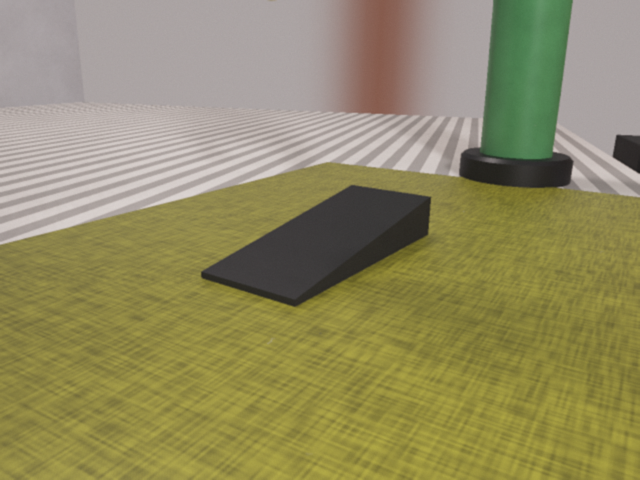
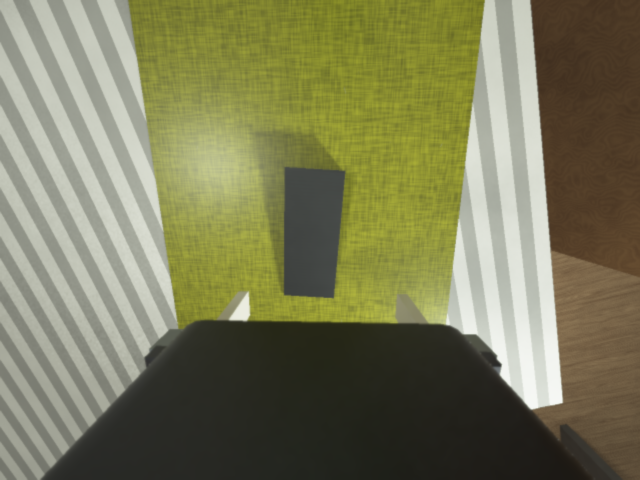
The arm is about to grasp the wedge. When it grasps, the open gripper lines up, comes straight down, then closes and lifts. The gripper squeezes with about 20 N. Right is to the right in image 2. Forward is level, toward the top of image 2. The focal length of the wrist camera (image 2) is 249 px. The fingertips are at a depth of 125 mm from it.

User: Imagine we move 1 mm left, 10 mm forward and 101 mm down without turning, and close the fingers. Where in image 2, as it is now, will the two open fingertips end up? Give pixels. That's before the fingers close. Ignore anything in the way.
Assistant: (281, 238) and (363, 239)

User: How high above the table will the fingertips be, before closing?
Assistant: 11 mm

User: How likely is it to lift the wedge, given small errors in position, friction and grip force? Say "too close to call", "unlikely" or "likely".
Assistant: too close to call
